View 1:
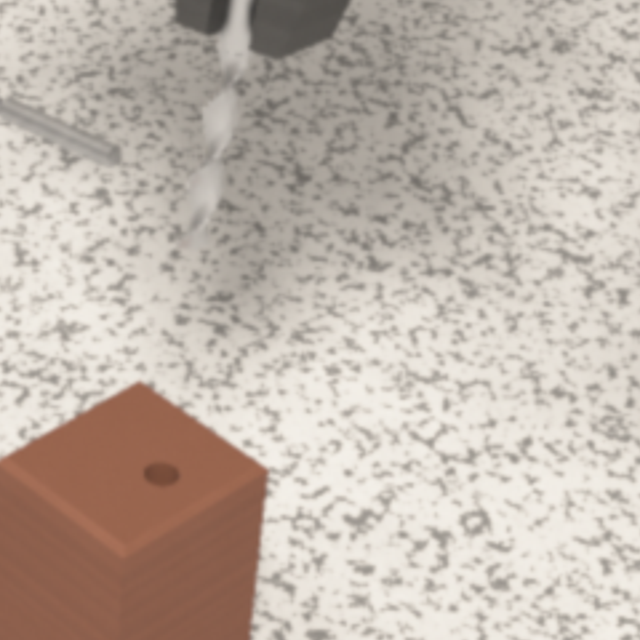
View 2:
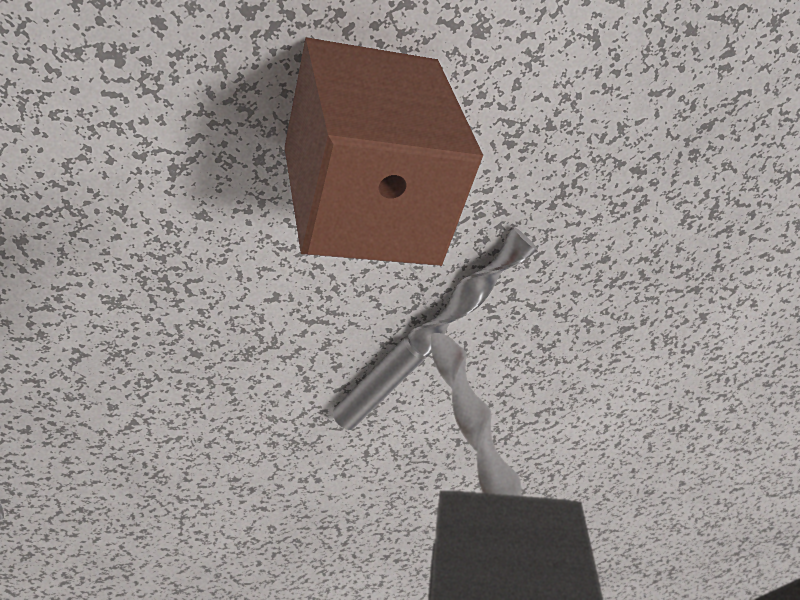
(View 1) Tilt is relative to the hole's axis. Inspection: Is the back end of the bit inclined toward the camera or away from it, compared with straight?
The back end is inclined 4° toward the camera.

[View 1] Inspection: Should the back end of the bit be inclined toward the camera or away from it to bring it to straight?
The back end should be inclined 4° away from the camera.

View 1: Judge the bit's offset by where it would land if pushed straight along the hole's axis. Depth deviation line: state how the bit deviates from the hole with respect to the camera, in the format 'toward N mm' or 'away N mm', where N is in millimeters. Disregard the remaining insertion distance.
toward 0.8 mm

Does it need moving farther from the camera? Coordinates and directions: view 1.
Yes.

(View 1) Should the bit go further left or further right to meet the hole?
left

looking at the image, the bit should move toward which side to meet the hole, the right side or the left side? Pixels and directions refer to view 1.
the left side

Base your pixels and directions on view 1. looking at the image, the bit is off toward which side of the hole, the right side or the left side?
the right side

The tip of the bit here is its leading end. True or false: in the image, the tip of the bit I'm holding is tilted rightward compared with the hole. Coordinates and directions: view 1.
False

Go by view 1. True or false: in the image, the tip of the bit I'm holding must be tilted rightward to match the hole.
True
